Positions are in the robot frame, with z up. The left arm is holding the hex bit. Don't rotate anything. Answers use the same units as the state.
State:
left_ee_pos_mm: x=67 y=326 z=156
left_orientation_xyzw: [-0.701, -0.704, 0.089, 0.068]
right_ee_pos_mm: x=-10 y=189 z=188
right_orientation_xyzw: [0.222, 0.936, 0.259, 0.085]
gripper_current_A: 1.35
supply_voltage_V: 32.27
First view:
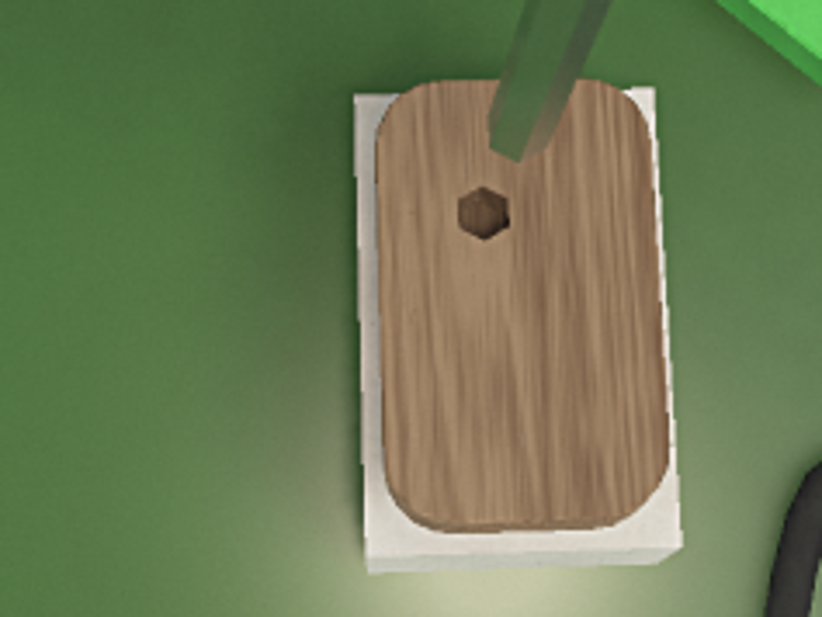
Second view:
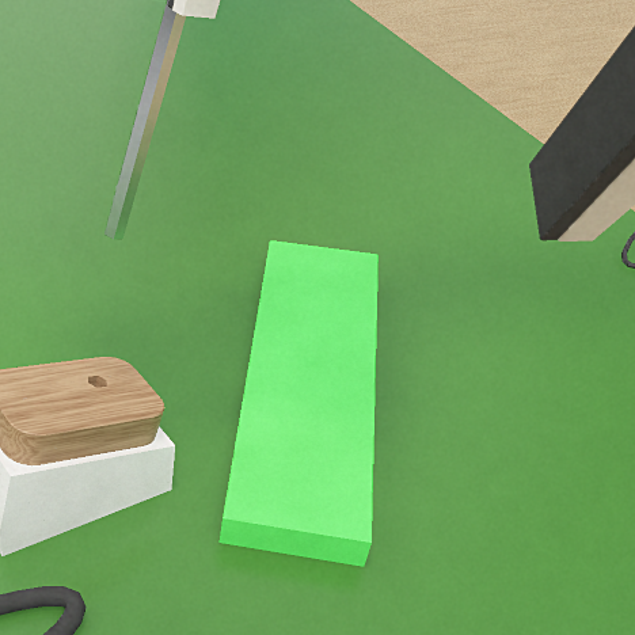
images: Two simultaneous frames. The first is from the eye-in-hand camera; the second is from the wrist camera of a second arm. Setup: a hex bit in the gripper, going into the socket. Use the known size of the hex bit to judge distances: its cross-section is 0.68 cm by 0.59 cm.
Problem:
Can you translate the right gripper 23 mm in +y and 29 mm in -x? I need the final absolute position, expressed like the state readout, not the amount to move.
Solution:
x=-39 y=212 z=188

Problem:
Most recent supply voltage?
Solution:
32.27 V
